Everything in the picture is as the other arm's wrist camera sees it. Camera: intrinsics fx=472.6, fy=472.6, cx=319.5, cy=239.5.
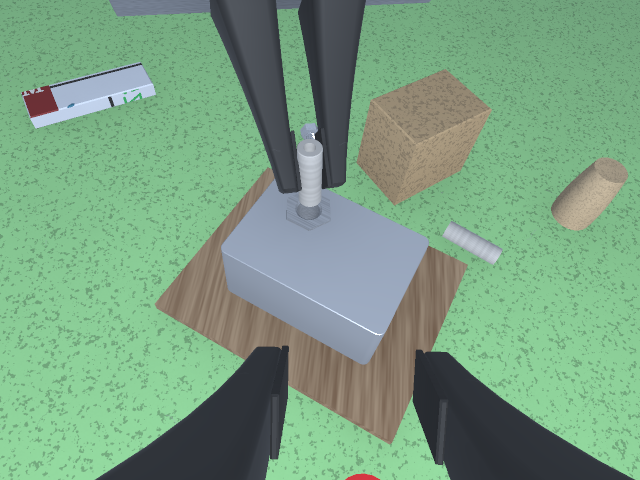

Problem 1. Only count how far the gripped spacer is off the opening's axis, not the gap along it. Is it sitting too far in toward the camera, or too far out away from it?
Too far out away from it
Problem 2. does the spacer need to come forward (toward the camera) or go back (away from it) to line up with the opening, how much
forward, 0.9 mm
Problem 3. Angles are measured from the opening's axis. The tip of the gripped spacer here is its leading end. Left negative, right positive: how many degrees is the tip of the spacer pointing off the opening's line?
4°
